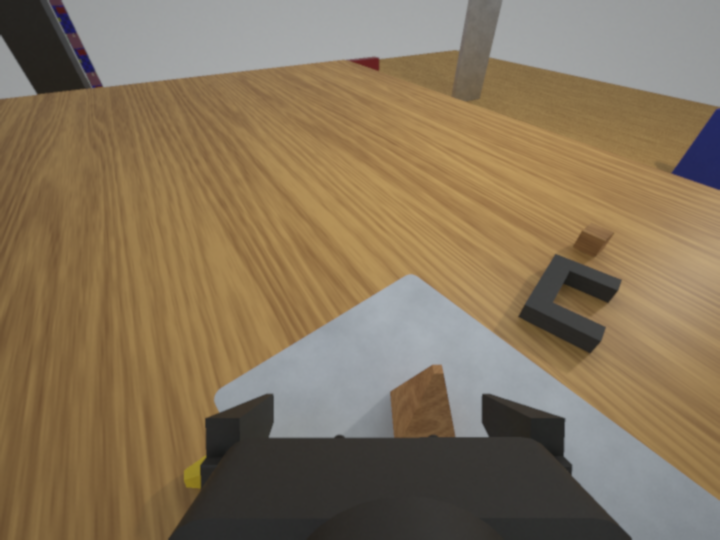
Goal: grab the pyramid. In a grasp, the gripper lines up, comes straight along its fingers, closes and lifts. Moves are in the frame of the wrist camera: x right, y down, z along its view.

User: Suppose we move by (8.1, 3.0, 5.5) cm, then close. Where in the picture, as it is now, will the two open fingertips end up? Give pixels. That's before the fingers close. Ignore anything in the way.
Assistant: (411, 417) and (567, 417)

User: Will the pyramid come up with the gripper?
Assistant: No.
